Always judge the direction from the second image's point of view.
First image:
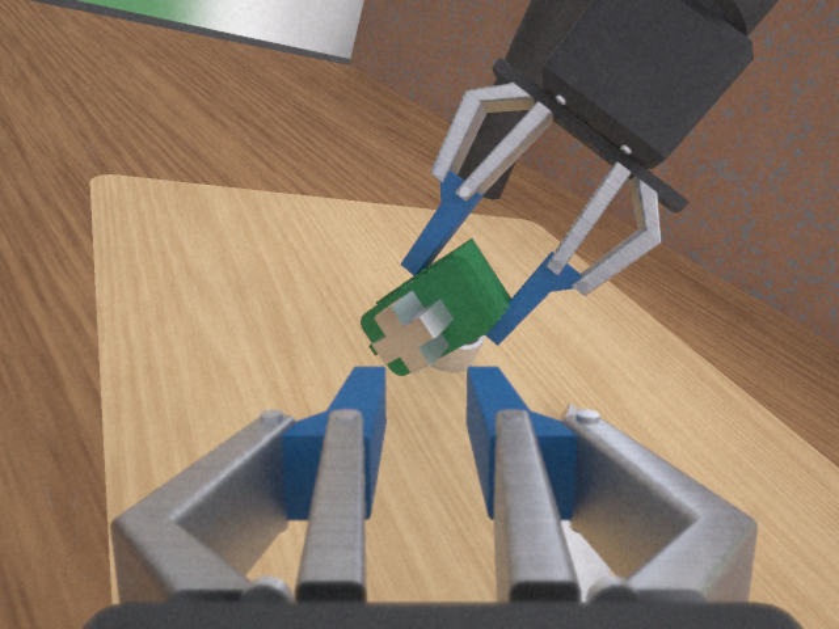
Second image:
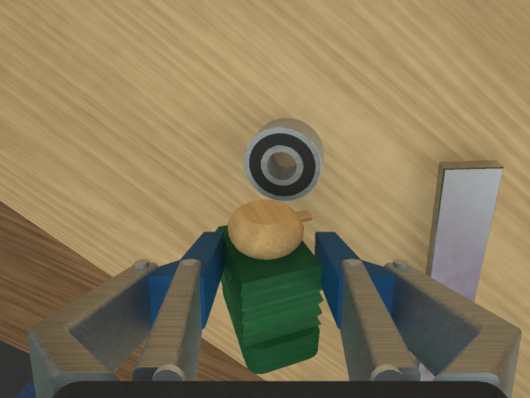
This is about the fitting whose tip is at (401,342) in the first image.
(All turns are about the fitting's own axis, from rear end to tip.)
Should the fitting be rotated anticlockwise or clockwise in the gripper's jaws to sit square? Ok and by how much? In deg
19° clockwise
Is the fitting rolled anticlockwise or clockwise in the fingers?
Anticlockwise
